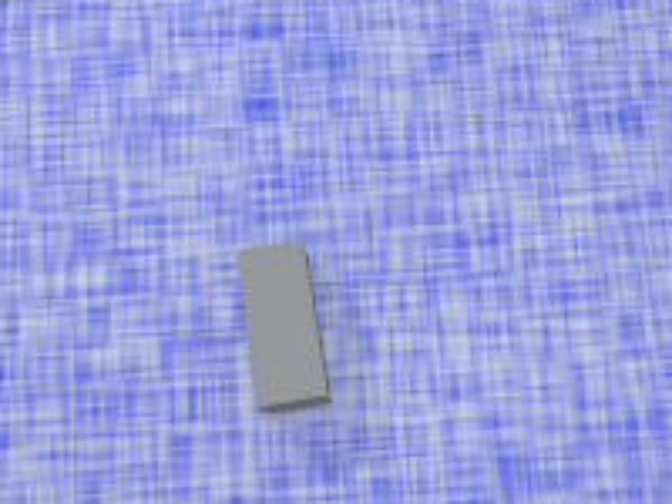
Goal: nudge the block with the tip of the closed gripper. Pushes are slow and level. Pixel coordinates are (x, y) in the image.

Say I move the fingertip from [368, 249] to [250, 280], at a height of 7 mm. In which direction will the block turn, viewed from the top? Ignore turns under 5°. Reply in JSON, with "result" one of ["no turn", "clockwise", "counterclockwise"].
{"result": "counterclockwise"}
